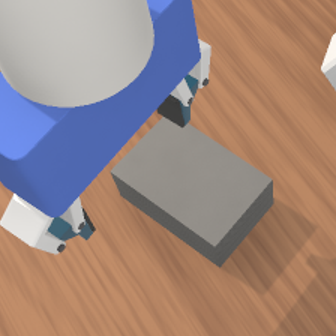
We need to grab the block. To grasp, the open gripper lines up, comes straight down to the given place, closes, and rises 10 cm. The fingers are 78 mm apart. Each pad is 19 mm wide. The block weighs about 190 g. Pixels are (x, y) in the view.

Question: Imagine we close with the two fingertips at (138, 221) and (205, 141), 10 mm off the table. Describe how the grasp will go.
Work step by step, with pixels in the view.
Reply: Way in: clear.
The fingers overlap it by 28 mm from their tips.
Width at the pads: 61 mm
Once gripped, the pads press on it head-on.
Weight: about 190 g
Center of mass: (194, 188), 20 mm horizontally from the middle of where it's gripped
The pads can hold that.
Answer: It's held firmly, and lifts cleanly.
